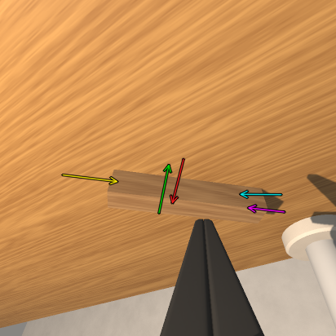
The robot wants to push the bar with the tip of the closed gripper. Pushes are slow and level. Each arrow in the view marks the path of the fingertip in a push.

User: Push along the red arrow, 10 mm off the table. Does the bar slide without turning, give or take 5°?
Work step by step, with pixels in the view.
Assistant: The push goes from (183, 159) to (172, 202).
In the view, it goes mostly down.
The center of mass is at (188, 197).
The push's line passes left of the center of mass.
Pushing down, left of the center of mass, turns it counterclockwise.
Answer: No.
